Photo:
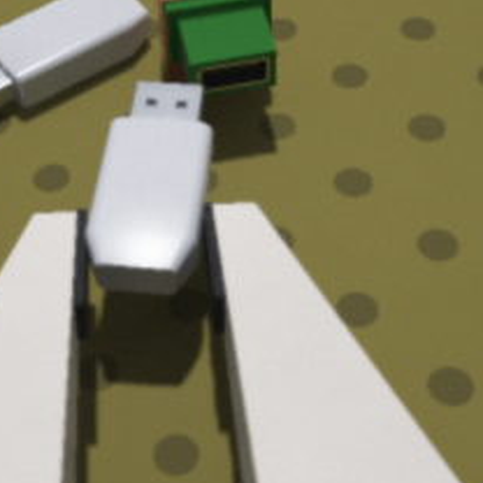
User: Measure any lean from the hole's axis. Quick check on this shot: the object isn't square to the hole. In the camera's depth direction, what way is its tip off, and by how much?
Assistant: Away from the camera, 6°
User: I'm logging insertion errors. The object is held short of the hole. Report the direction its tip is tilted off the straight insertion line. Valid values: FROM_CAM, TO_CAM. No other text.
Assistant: FROM_CAM
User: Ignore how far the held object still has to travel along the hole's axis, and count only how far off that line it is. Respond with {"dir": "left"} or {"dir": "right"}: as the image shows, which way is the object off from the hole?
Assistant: {"dir": "left"}
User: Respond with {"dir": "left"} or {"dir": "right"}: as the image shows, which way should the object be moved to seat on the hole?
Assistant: {"dir": "right"}
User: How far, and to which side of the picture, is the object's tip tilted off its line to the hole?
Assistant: 15° to the right
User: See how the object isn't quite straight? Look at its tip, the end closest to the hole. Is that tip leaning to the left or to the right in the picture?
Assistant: Right
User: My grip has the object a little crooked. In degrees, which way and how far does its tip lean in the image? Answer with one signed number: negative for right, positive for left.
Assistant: -15°
